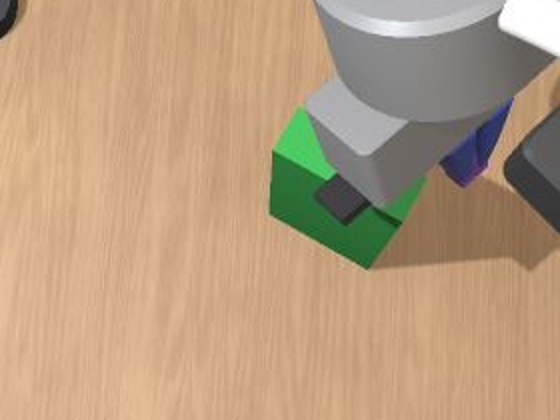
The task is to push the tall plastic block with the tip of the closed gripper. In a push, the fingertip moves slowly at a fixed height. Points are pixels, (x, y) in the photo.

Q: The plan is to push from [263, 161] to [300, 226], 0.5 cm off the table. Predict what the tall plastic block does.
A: It slides, and turns counterclockwise by about 10° (seen from above).
